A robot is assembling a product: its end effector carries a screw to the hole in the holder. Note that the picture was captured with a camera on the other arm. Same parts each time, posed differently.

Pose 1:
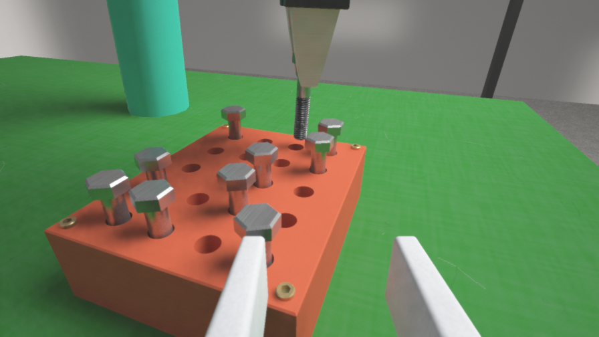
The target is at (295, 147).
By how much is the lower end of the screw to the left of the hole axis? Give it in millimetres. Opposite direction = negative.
-2

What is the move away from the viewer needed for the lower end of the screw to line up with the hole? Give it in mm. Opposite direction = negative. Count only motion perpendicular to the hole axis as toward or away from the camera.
-2

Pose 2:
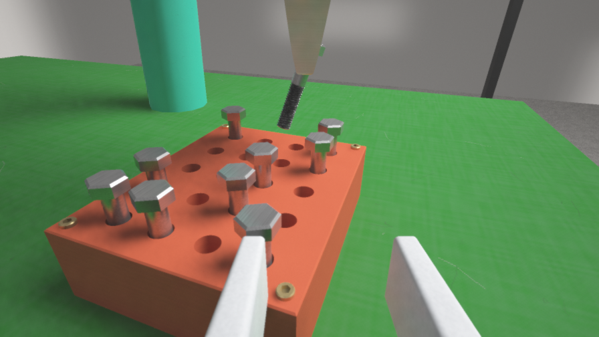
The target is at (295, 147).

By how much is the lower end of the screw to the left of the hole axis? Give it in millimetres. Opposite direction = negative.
7

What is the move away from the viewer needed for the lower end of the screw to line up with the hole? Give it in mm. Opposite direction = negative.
0

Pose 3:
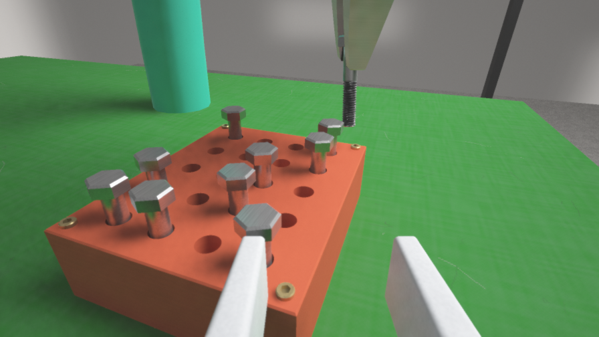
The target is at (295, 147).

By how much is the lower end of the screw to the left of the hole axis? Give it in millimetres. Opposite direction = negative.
-30

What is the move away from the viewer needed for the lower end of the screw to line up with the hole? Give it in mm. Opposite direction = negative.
-6

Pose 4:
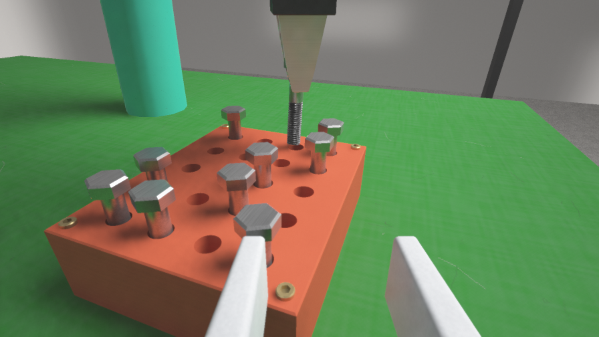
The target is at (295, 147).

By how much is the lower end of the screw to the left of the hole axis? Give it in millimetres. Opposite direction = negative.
1

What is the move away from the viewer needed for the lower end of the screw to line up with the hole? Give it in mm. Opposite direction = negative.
0

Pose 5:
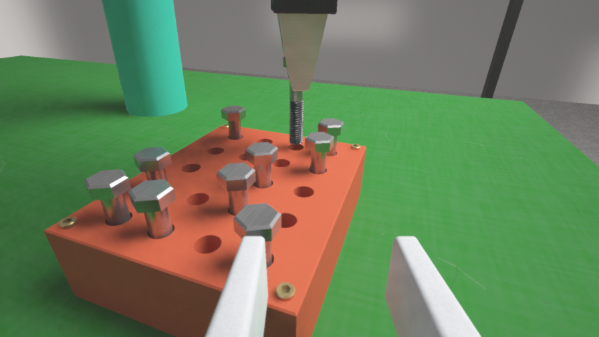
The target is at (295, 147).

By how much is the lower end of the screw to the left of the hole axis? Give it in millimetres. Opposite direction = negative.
0

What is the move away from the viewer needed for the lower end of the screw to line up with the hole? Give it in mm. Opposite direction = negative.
0

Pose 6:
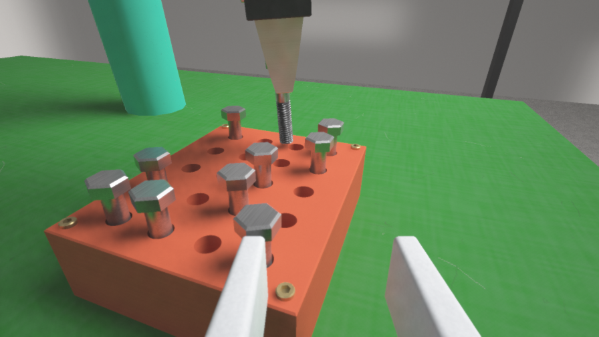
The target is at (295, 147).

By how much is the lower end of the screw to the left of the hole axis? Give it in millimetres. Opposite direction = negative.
5

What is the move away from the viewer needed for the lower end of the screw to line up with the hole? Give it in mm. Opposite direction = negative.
-1

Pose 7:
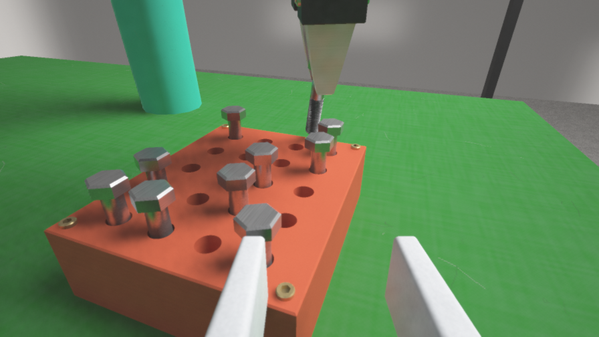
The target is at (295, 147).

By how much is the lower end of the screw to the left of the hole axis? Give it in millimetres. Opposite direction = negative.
-9

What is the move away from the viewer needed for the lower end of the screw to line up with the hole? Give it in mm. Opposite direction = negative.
-13
